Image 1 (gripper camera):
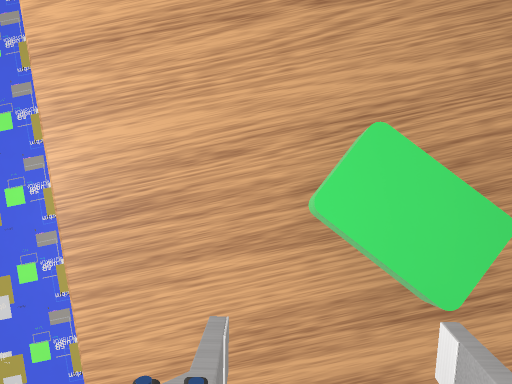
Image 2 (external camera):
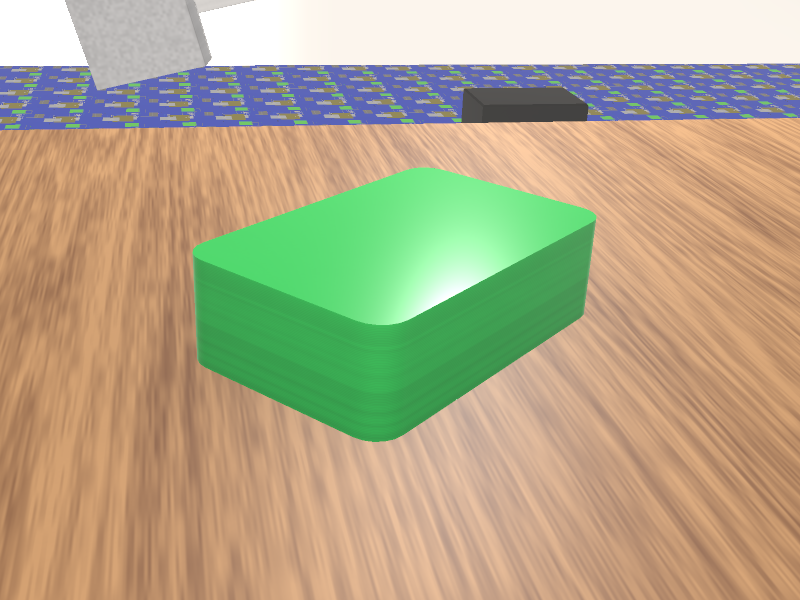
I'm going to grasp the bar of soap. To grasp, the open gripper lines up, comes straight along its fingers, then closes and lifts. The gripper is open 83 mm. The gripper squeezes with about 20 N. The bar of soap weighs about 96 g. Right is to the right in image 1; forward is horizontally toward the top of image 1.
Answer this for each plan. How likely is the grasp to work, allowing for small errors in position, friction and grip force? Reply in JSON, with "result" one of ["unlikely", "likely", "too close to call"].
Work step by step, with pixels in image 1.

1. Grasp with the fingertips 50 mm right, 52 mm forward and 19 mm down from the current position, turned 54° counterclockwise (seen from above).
Open fingertips: (381, 291) and (489, 145)
Their height above the table: 39 mm
Way in: clear.
Between the pads: nothing. They close 11 mm short of it.
Answer: {"result": "unlikely"}
